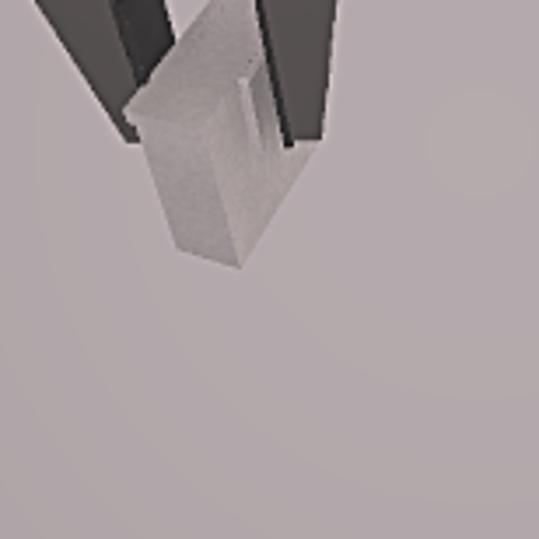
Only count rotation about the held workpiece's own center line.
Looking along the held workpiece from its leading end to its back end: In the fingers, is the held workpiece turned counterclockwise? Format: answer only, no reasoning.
yes
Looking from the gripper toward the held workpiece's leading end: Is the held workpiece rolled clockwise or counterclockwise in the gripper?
clockwise
